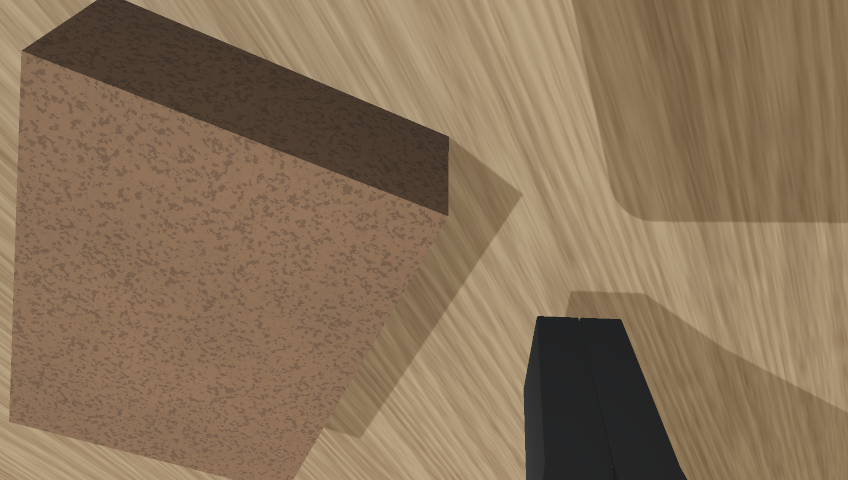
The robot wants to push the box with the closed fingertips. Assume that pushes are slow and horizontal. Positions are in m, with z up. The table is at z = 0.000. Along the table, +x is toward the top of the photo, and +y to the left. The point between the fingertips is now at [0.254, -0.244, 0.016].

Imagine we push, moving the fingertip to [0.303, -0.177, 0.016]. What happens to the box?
It slides, and turns counterclockwise by about 50° (seen from above).

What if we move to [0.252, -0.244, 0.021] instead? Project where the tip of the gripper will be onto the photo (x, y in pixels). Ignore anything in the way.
[572, 388]

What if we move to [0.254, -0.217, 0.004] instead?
[429, 307]

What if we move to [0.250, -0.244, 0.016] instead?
[566, 370]

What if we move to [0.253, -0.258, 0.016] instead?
[644, 362]
